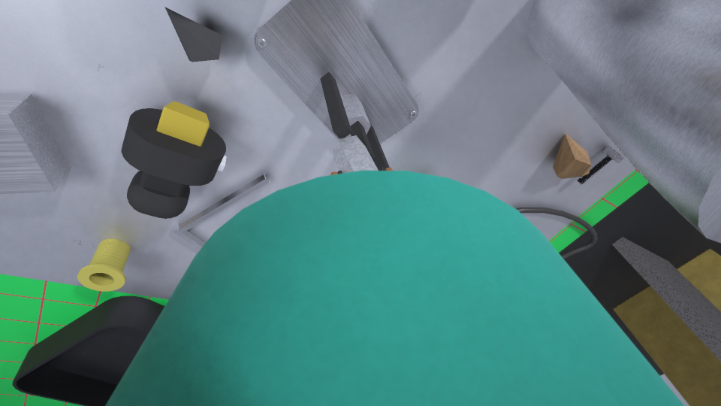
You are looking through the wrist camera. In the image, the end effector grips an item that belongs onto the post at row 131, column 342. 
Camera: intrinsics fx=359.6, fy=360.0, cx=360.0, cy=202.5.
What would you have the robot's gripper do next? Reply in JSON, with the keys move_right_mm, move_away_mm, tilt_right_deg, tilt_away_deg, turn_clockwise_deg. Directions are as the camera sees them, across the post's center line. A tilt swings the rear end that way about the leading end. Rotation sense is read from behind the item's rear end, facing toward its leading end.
{"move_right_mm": -0.4, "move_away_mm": -8.8, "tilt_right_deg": -5, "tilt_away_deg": -1, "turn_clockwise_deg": -1}
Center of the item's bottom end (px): (348, 149)
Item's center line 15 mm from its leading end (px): (357, 168)
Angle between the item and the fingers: 19°
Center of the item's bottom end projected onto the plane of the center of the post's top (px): (348, 147)
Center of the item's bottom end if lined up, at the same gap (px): (343, 133)
